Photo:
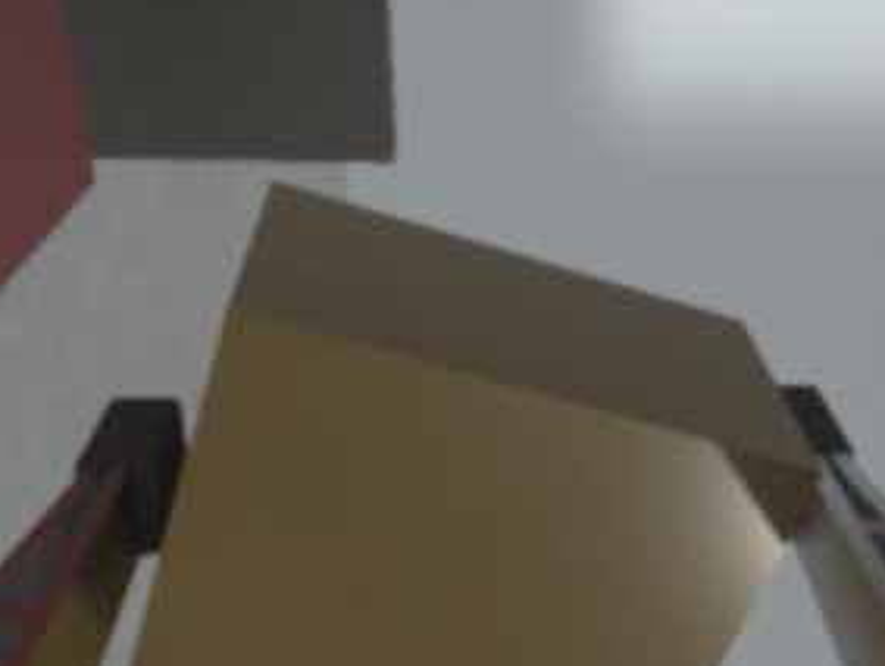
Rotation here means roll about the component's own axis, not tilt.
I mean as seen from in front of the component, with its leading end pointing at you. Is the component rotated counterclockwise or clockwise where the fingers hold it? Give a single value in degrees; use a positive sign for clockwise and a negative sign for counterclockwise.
-19
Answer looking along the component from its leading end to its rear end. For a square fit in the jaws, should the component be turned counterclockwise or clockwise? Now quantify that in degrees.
19° clockwise
